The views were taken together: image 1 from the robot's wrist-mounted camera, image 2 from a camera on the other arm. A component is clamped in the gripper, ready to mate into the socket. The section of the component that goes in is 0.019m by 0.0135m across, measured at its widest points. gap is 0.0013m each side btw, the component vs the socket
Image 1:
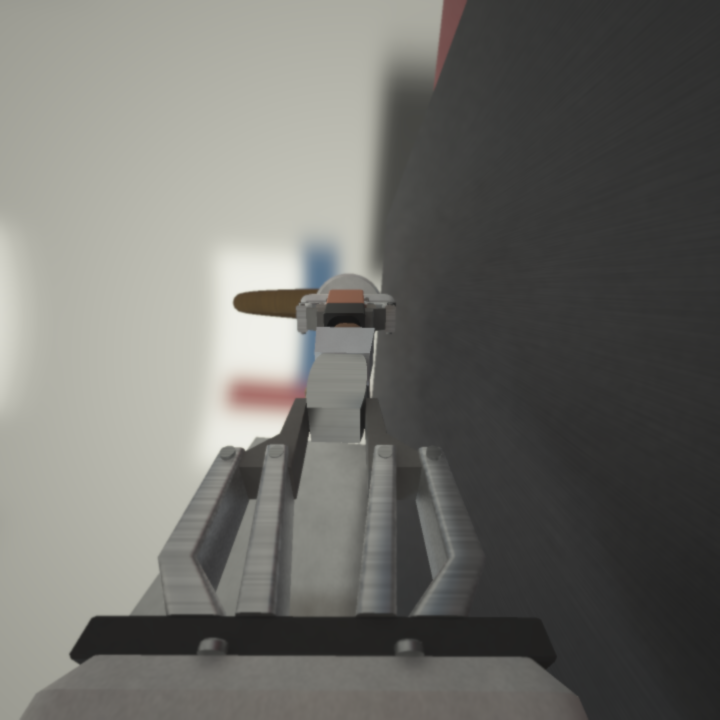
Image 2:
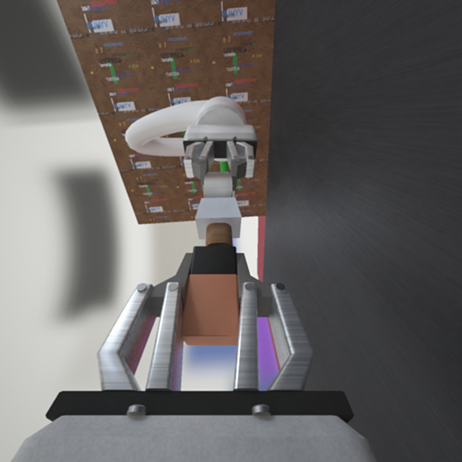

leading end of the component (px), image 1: (347, 332)
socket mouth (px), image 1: (344, 328)
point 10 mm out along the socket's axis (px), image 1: (344, 335)
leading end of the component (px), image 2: (219, 248)
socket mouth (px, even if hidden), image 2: (215, 255)
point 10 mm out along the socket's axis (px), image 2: (216, 243)
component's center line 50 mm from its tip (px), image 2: (218, 201)
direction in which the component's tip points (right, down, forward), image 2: [0.04, 0.74, -0.67]
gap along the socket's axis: 6.1 mm
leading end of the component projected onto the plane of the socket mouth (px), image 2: (218, 255)
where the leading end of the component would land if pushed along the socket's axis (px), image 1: (347, 328)
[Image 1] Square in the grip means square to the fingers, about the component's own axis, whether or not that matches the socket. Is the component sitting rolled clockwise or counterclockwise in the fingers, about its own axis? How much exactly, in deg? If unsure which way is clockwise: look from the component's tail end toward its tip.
0°
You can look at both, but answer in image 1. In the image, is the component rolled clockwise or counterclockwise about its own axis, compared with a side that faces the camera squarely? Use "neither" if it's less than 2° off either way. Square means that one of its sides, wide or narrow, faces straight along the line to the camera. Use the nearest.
counterclockwise
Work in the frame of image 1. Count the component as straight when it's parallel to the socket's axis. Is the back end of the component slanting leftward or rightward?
It slants leftward.
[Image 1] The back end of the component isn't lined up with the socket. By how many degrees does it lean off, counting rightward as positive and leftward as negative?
-2°
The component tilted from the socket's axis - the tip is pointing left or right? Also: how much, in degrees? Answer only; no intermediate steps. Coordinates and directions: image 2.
right, 2°
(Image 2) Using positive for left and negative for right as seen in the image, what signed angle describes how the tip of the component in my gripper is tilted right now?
-2°
